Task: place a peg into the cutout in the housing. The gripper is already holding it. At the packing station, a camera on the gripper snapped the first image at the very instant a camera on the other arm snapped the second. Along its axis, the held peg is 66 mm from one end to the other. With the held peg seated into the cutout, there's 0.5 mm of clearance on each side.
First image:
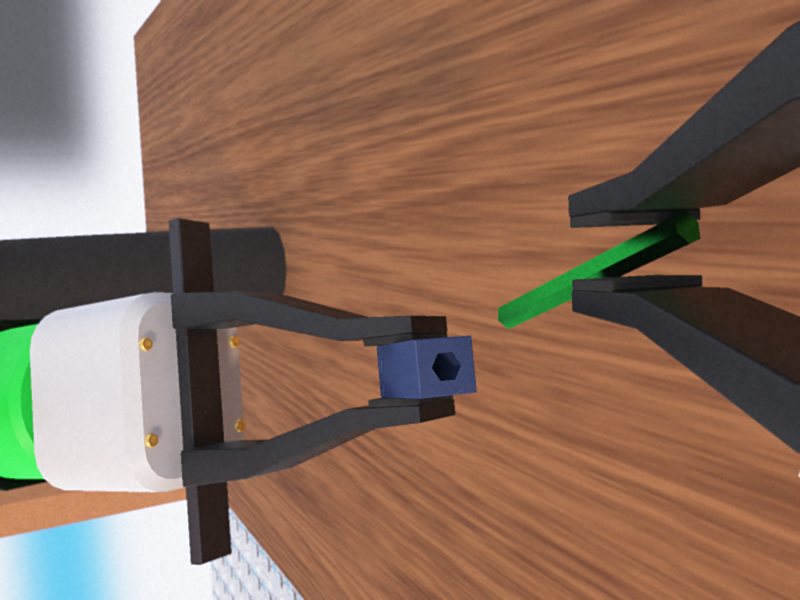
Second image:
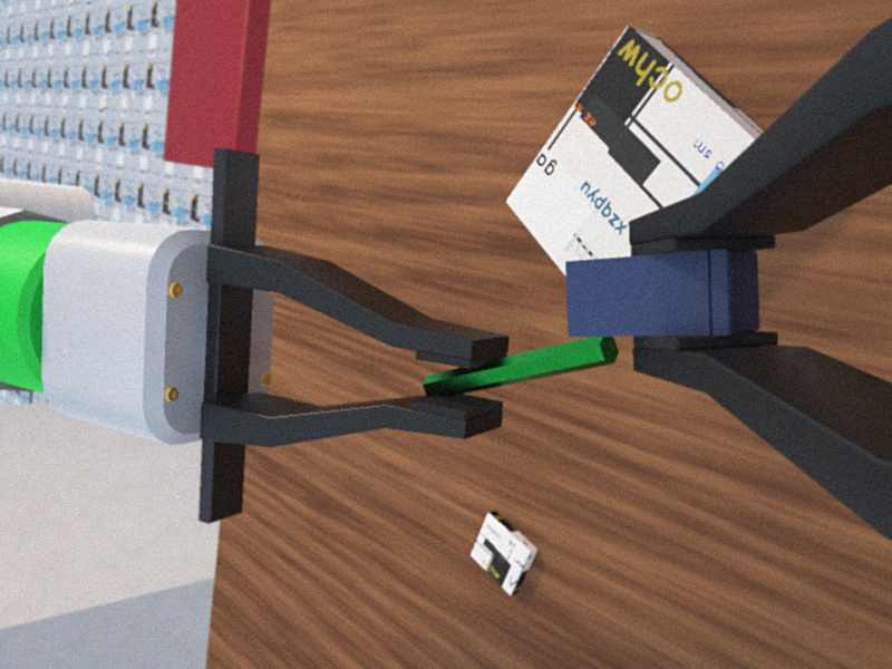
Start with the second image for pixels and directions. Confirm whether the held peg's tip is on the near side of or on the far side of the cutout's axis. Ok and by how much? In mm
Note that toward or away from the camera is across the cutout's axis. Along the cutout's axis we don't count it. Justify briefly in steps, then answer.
The second image: tip at (609, 348), cutout at (585, 298)
The first image: tip at (507, 316), cutout at (446, 366)
Let g be the gap along the axis, d the offset away from the second image's camera, and s the offset downward in the second image
s ≈ 11.8 mm
In the second image it looks -5.4 mm out along the axis: 0.88 g - 0.47 d + 0.02 s = -5.4
In the first image it looks 18.4 mm out along the axis: 0.39 g + 0.92 d - 0.05 s = 18.4
Solving: g = 3.8 mm, d = 19.0 mm
=> Far side, 19.0 mm

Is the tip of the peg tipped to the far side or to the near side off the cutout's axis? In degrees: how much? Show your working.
Tip at (609, 348)
50 mm back along its center line: (467, 379)
If it were straight, that would be at (446, 348)
The difference has a component of 16.3 px to the far side
At about 2.14 px/mm, that's 16.3 / 2.14 = 7.6 mm
Its tail end leans asin(7.6 / 50) = 9° that way, so its tip points to the near side
=> Near side, 9 degrees

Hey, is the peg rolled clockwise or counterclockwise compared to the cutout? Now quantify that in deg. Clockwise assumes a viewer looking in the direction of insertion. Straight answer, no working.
Counterclockwise, 19 degrees
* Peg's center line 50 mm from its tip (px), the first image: (634, 253)
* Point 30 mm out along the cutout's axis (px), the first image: (495, 363)
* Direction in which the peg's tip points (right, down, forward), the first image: [-0.45, 0.30, 0.84]
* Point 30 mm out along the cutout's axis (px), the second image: (475, 302)
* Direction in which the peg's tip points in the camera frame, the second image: [0.67, -0.19, -0.72]
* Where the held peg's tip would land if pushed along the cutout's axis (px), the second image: (624, 348)
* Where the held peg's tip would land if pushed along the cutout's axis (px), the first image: (501, 317)
